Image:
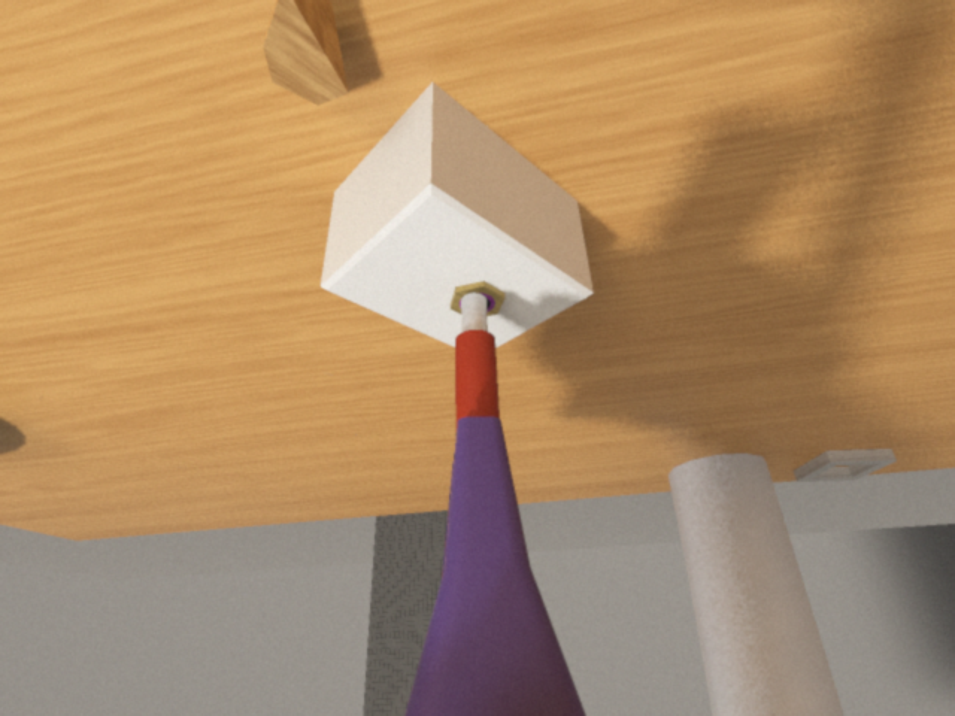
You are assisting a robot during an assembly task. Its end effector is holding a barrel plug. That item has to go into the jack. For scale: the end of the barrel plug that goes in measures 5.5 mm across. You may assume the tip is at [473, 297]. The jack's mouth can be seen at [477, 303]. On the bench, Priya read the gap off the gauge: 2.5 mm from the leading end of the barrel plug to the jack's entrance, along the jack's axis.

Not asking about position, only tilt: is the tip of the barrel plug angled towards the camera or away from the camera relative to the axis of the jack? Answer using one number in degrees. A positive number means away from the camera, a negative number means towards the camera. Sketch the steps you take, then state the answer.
Tip at [473, 297]
20 mm back along its center line: [476, 378]
If it were straight, that would be at [476, 378]
The difference has a component of 0.0 px away from the camera
At about 2.32 px/mm, that's 0.0 / 2.32 = 0.0 mm
Its back end leans asin(0.0 / 20) = 0° that way
Answer: 0
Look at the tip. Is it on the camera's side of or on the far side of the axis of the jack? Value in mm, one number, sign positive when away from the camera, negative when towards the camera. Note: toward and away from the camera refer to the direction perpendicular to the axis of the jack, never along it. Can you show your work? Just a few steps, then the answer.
Tip at [473, 297], jack at [477, 303]
Gap along the axis ≈ 2.5 mm
Pushed straight in, it lands at [473, 288]
Its miss has a component of 15.2 px towards the camera
Scale that way ≈ 2.65 px/mm
Offset = 15.2 / 2.65 = 5.7 mm
Answer: -5.7
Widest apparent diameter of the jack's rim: 27 px
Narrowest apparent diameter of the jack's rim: 16 px
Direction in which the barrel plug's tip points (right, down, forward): [-0.03, -0.87, 0.50]
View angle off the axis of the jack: 54 degrees
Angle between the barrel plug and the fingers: 0 degrees
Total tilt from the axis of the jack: 0 degrees
